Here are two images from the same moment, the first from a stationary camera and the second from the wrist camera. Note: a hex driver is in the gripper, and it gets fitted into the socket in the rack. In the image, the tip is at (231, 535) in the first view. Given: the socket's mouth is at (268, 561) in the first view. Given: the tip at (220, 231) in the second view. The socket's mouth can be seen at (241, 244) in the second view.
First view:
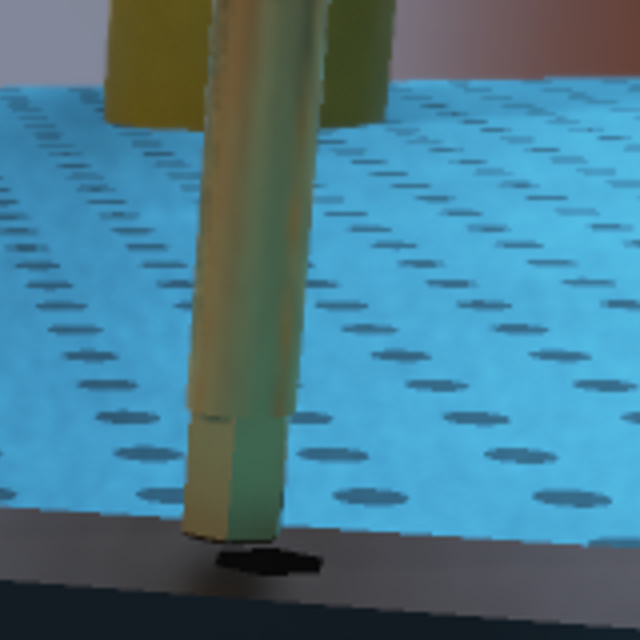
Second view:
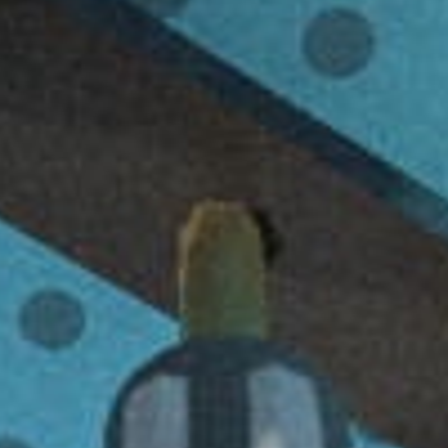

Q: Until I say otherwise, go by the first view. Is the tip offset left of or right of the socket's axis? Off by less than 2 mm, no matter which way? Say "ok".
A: left
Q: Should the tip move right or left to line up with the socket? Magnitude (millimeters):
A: right, 3 mm
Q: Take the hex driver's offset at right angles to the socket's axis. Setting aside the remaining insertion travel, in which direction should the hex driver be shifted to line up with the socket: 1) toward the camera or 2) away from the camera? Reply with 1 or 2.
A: 1
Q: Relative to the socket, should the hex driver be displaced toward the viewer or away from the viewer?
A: Toward the viewer
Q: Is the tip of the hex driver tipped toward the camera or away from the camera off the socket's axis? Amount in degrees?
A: toward, 1°
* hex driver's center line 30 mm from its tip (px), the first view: (260, 143)
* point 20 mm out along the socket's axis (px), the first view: (288, 304)
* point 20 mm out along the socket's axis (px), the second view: (243, 326)
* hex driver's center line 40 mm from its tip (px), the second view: (226, 405)
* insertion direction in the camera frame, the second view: [0.00, -0.49, 0.87]
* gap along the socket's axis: 2 mm
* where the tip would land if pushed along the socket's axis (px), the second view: (220, 225)
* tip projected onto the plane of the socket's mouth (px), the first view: (229, 556)
